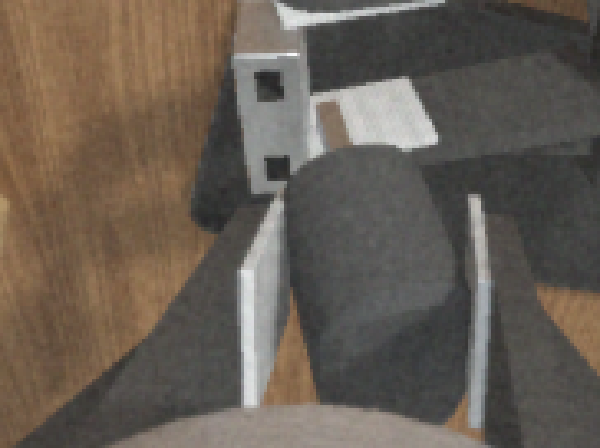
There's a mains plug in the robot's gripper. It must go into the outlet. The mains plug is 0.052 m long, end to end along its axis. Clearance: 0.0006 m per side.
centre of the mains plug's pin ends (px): [328, 155]
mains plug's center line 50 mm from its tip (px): [398, 373]
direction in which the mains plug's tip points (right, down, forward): [-0.30, -0.65, 0.70]
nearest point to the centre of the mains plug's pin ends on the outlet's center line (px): [272, 156]
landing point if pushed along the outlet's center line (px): [328, 127]
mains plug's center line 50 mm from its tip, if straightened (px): [331, 380]

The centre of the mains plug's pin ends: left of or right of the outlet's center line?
right

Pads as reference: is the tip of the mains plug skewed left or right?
left

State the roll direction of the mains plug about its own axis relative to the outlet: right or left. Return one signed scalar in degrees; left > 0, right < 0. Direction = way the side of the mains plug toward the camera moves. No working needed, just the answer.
0

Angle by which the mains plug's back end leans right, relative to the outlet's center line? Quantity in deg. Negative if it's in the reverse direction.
12

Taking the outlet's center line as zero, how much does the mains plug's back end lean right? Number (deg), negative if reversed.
12

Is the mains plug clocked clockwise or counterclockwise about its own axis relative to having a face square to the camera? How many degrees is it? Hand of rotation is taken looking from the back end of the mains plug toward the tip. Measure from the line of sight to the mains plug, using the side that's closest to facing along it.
clockwise, 10 degrees
